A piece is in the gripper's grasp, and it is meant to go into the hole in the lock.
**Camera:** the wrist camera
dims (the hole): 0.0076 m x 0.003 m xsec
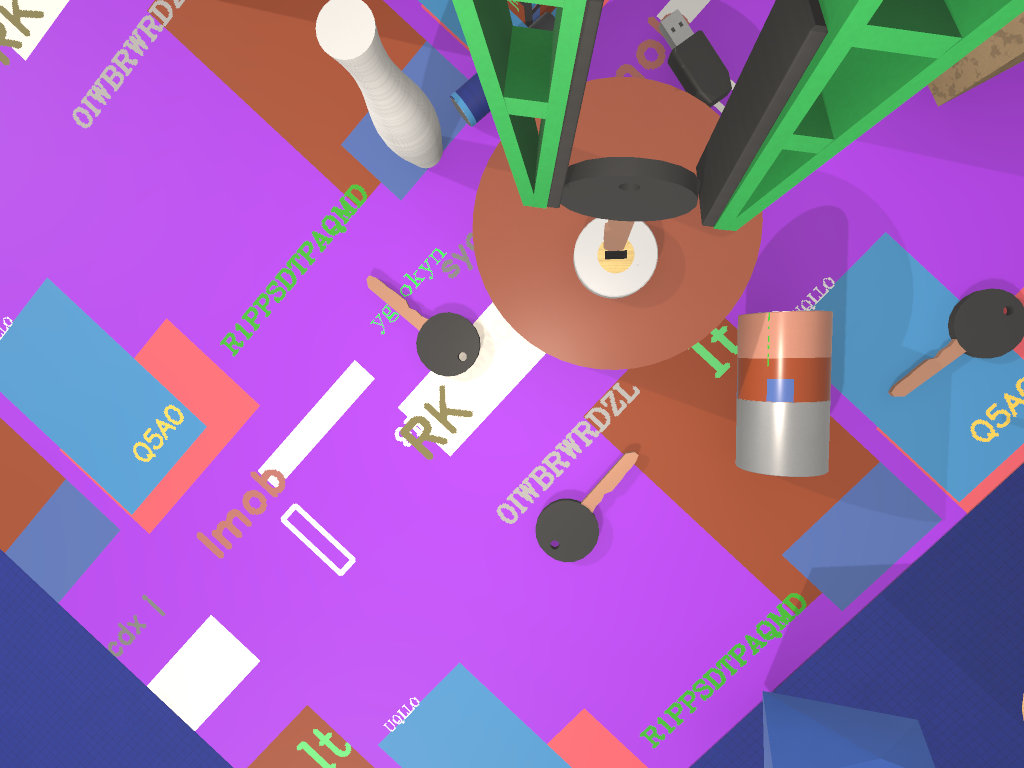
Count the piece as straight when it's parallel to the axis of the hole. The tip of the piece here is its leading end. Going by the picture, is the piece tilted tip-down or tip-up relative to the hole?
tip-down
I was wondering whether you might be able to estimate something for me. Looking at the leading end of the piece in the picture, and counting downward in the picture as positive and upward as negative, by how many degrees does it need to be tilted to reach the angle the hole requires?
-2°
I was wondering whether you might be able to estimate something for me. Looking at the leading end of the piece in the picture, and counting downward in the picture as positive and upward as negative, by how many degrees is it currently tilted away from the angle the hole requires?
+2°
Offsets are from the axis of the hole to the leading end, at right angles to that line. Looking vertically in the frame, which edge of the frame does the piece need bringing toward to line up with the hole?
The top edge
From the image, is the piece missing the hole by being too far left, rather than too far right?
Yes
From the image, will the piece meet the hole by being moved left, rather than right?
No
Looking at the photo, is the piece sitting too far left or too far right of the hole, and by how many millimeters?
Too far left, 5.5 mm
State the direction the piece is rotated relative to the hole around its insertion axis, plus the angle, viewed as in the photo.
clockwise, 7°
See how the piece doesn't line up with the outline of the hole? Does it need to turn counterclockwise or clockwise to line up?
counterclockwise
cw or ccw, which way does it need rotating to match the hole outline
ccw
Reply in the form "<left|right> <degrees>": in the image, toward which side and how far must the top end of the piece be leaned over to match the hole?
right 2
